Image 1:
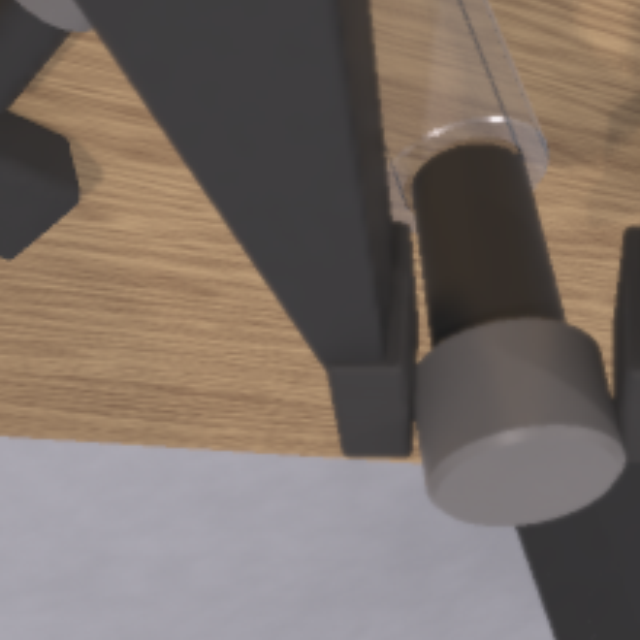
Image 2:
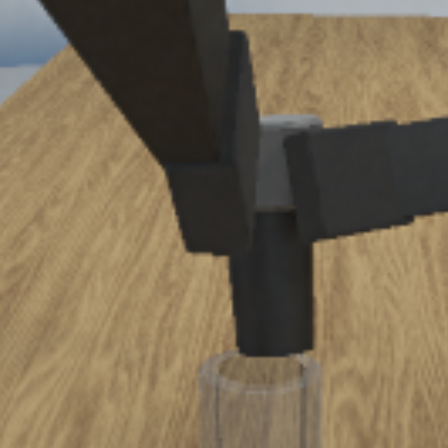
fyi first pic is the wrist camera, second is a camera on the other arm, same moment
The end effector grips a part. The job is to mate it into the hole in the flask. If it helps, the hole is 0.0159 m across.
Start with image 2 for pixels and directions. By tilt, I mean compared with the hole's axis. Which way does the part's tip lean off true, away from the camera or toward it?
Toward
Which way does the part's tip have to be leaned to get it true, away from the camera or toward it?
Away
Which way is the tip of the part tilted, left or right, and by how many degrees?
Right, 3 degrees
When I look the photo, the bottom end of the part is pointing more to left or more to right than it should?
right
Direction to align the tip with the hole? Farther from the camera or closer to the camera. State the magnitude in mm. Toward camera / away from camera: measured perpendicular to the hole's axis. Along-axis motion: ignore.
2.1 mm closer
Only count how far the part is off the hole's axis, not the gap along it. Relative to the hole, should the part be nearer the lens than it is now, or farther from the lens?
Nearer
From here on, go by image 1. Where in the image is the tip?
(469, 182)
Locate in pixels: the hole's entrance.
(464, 180)
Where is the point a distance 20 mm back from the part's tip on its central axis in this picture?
(496, 319)
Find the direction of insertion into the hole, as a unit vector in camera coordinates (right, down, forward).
[-0.30, -0.85, 0.43]
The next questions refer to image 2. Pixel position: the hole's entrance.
(260, 368)
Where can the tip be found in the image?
(276, 348)
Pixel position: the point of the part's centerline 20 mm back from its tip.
(268, 239)
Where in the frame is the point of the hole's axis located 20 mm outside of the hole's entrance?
(259, 262)
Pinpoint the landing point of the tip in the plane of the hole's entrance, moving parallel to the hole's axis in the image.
(276, 363)
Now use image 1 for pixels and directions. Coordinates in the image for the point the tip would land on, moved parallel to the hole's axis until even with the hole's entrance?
(462, 163)
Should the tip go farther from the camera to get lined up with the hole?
yes
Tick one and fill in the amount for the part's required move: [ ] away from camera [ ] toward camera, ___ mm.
Away from camera, 3.6 mm
